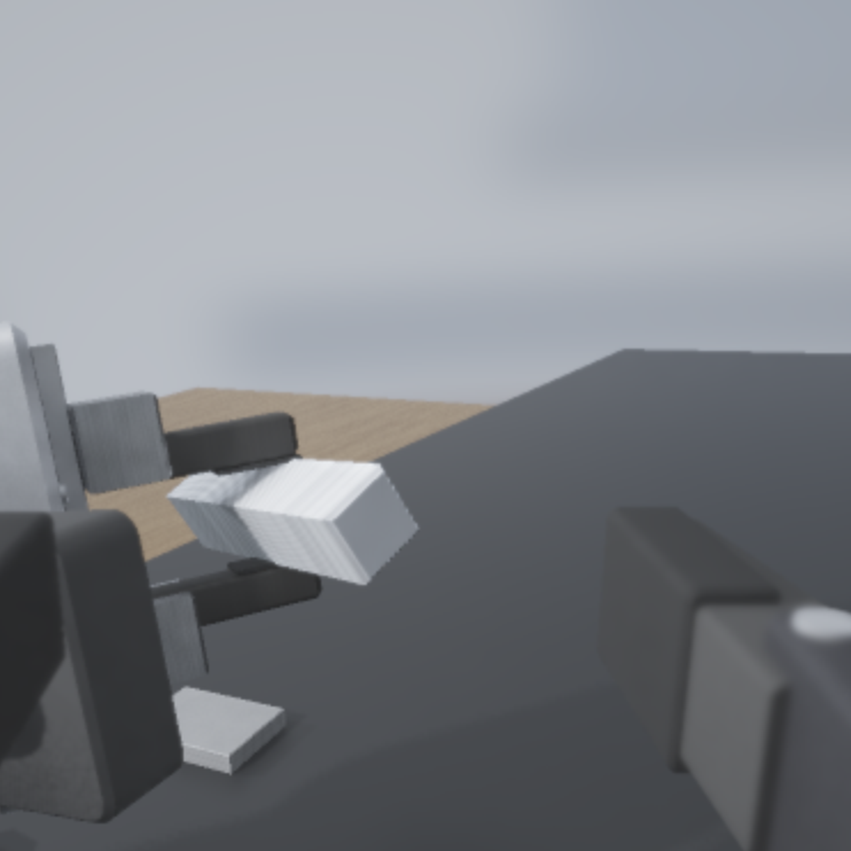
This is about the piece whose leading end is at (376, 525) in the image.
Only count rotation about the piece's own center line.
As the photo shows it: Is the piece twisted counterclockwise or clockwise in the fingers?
Counterclockwise
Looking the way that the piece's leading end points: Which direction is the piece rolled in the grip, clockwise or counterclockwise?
Clockwise
